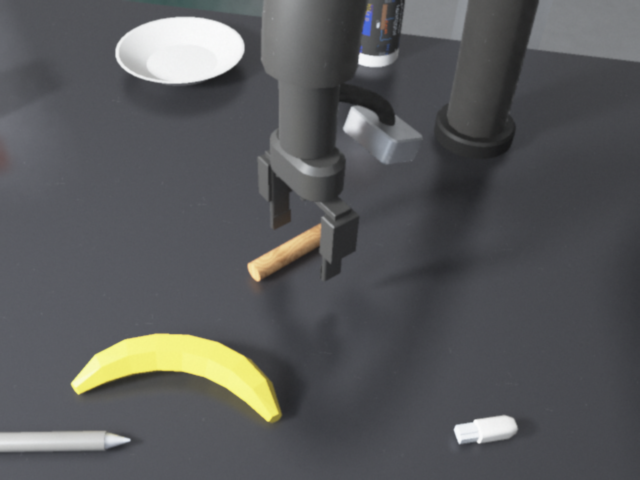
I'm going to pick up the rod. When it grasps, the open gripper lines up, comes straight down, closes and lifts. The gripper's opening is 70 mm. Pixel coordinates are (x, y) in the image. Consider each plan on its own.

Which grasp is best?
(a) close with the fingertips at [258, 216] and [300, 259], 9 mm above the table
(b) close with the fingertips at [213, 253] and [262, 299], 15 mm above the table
(a)

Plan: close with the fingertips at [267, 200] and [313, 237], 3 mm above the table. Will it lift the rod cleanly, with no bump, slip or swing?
No

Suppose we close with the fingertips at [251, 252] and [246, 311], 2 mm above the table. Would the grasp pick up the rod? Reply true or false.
false

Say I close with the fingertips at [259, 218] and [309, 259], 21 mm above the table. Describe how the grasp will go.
The fingers miss it, and close on air.

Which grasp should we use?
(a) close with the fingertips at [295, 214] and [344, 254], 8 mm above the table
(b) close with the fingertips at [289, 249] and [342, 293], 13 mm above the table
(a)

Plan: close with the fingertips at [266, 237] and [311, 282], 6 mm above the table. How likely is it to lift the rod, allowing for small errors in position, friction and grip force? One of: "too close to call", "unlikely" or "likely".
likely
